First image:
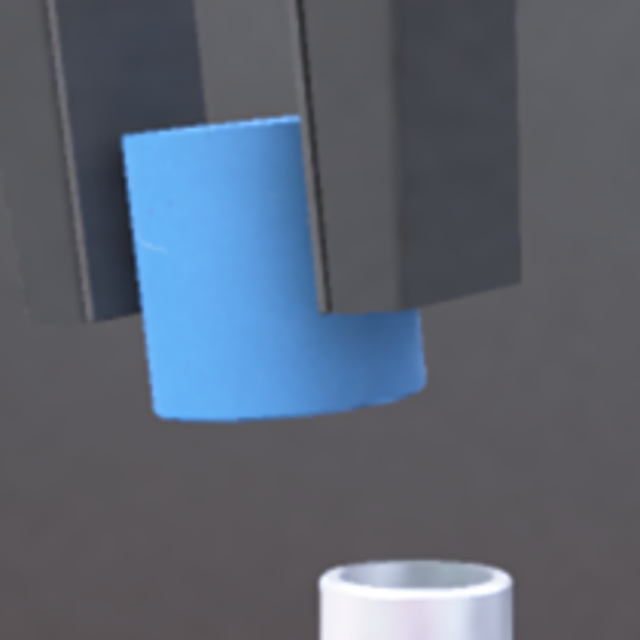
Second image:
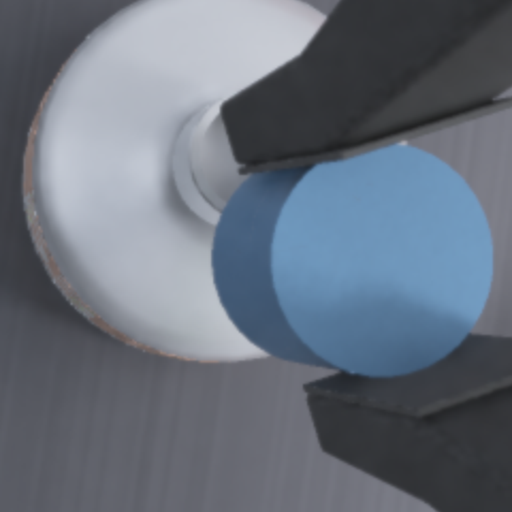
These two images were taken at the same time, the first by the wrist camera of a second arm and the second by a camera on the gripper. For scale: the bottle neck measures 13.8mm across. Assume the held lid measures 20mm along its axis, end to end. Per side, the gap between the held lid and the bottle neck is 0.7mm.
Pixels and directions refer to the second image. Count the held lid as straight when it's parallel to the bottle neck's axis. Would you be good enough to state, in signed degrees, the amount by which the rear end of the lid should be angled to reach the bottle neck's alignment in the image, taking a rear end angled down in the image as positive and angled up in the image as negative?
-2°
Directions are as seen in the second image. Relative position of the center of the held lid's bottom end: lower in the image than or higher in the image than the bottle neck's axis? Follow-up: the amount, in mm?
10.9 mm lower
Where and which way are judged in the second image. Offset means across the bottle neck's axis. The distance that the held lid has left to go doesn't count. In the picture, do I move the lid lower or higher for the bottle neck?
Move it higher in the picture.
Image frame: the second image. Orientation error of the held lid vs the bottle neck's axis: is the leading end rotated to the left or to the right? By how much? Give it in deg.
5° left
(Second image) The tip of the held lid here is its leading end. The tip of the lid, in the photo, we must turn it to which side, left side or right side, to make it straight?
right
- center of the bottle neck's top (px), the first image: [416, 576]
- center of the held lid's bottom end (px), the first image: [290, 400]
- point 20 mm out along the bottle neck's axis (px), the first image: [418, 295]
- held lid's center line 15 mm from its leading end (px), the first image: [269, 193]
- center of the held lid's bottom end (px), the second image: [312, 258]
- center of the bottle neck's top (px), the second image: [255, 155]
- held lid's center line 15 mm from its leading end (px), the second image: [364, 259]
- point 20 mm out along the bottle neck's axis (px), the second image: [296, 136]
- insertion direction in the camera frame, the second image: [-0.14, 0.05, 0.99]
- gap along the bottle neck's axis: 12.0 mm
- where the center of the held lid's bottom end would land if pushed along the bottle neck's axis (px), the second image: [286, 263]
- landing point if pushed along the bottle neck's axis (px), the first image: [291, 560]
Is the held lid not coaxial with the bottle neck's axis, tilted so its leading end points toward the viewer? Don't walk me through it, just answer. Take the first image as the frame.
no
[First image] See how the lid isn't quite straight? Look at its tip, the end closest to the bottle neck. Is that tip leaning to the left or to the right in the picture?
Right
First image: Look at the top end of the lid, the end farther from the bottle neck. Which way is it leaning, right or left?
Left
